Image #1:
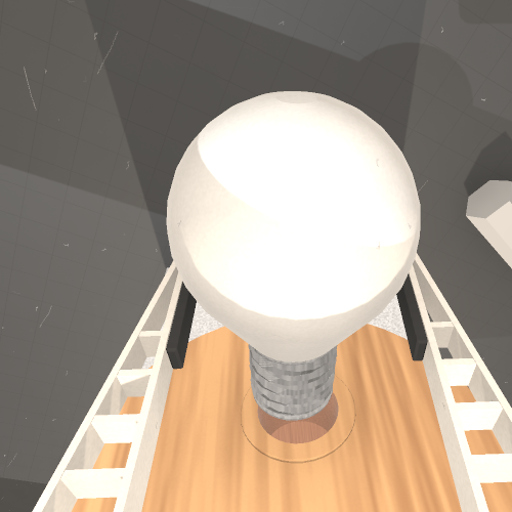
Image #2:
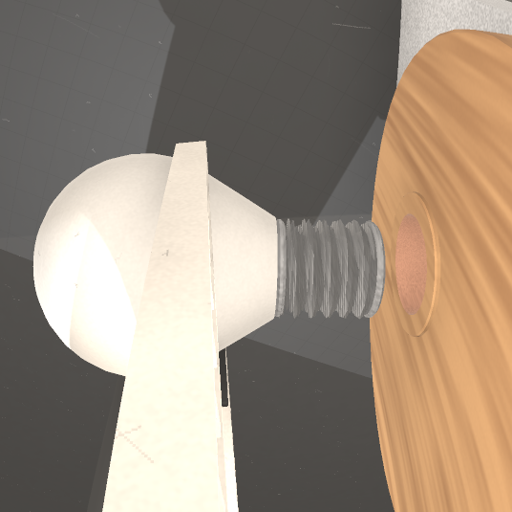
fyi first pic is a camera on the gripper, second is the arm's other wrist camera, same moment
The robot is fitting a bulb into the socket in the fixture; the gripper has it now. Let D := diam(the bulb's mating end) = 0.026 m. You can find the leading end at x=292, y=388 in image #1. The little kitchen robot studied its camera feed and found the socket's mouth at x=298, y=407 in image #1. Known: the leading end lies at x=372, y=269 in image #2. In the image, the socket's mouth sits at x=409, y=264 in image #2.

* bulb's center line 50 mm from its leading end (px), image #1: x=294, y=257
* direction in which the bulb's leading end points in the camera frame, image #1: [-0.03, 0.80, 0.60]
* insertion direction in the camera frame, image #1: [0.02, 0.79, 0.61]
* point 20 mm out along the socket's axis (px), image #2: x=336, y=266
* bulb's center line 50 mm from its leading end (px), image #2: x=181, y=266
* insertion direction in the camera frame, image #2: [1.00, -0.02, -0.10]
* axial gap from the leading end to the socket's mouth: 10.1 mm
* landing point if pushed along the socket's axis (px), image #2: x=408, y=268
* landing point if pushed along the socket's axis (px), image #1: x=293, y=408
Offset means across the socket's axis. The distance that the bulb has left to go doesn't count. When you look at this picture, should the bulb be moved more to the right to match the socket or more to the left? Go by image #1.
right
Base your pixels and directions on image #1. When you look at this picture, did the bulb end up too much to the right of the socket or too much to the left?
left
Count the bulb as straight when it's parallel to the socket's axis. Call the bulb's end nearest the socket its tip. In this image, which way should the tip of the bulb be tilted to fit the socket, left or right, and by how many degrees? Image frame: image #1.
Right, 3 degrees
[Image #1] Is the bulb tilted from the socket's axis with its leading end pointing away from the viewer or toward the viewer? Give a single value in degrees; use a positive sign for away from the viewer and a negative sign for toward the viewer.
0
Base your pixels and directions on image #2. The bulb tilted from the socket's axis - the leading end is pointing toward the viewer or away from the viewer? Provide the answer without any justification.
away
